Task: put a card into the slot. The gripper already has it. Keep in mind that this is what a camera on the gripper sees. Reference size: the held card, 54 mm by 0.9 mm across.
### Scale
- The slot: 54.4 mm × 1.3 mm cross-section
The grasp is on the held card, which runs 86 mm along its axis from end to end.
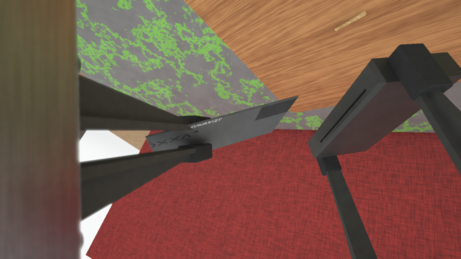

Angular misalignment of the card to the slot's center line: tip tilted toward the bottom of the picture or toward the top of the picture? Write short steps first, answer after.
Tip at [283, 116]
50 mm back along its center line: [212, 136]
If it were straight, that would be at [209, 125]
The difference has a component of 11.7 px toward the bottom of the picture
At about 1.58 px/mm, that's 11.7 / 1.58 = 7.4 mm
Its back end leans asin(7.4 / 50) = 9° that way, so its tip points toward the top of the picture
So: up
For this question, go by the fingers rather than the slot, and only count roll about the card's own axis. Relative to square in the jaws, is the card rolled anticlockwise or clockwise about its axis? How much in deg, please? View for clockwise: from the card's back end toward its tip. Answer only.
22 degrees anticlockwise
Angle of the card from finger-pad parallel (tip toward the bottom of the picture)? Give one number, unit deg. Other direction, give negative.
-14
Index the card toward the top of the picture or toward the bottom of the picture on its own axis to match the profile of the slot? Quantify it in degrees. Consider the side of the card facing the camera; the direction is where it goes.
8 degrees up
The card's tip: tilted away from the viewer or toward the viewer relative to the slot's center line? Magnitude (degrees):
5 degrees away
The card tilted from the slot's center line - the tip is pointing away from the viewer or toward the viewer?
away
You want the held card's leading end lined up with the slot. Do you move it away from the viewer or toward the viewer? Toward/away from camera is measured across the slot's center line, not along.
toward
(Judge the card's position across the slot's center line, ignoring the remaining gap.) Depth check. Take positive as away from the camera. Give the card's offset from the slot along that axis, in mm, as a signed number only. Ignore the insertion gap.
+30.5
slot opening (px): [339, 120]
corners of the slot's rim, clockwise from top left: [364, 89], [365, 91], [321, 142], [320, 140]
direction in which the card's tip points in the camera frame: [0.93, -0.26, 0.24]
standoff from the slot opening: 20.7 mm
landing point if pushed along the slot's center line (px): [311, 113]
